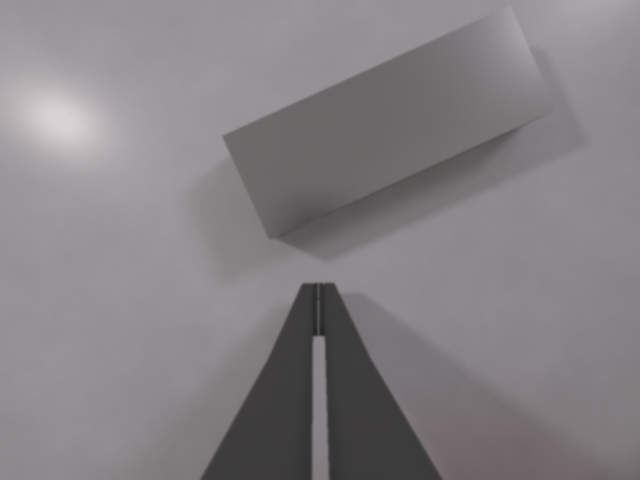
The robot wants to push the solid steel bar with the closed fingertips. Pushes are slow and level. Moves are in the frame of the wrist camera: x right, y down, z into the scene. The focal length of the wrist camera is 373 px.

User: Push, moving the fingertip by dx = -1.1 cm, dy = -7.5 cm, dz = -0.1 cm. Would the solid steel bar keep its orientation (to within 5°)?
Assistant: No

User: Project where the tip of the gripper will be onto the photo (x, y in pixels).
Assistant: (293, 110)

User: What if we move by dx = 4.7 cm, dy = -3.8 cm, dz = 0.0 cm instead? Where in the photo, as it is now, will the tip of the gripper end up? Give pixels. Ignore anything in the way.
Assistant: (428, 198)

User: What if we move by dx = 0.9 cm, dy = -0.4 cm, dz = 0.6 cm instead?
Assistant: (338, 274)

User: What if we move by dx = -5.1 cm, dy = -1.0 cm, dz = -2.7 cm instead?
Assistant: (174, 266)

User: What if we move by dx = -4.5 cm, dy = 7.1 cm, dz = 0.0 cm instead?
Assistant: (213, 453)

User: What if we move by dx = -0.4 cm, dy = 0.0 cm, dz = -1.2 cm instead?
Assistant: (307, 290)

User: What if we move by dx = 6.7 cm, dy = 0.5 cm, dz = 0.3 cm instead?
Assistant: (471, 296)
